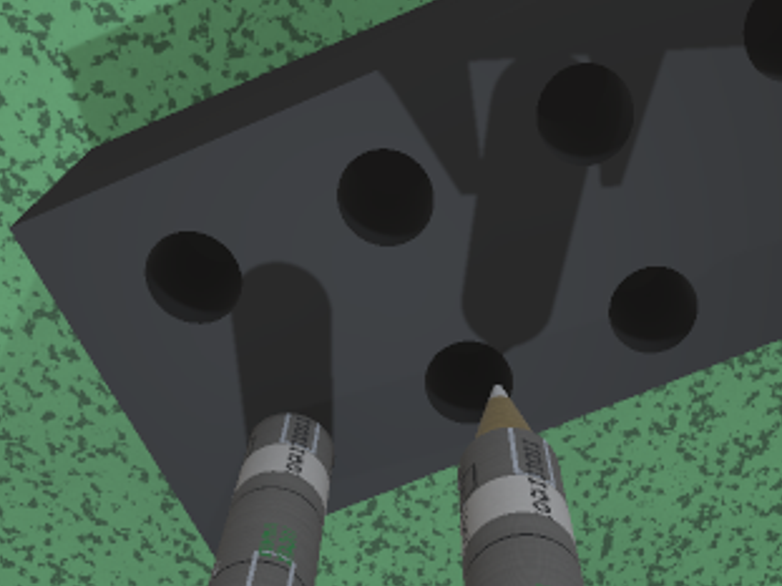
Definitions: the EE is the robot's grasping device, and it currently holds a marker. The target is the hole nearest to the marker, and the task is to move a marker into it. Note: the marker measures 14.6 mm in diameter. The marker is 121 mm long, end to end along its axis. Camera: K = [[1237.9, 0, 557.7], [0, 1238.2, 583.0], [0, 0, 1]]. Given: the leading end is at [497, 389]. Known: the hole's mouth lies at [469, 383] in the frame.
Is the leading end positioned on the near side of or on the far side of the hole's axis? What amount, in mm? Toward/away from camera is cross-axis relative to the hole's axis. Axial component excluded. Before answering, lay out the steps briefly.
Leading end at [497, 389], hole at [469, 383]
Gap along the axis ≈ 9.2 mm
Pushed straight in, it lands at [494, 368]
Its miss has a component of 12.7 px to the near side
Scale that way ≈ 5.52 px/mm
Offset = 12.7 / 5.52 = 2.3 mm
Final answer: 2.3 mm to the near side
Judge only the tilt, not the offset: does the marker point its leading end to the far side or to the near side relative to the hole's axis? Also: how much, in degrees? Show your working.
Leading end at [497, 389]
50 mm back along its center line: [517, 542]
If it were straight, that would be at [516, 538]
The difference has a component of 3.9 px to the far side
At about 6.71 px/mm, that's 3.9 / 6.71 = 0.6 mm
Its tail end leans asin(0.6 / 50) = 1° that way, so its leading end points to the near side
Final answer: 1 deg to the near side
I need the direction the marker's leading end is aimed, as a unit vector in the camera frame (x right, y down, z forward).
[-0.09, -0.53, 0.84]
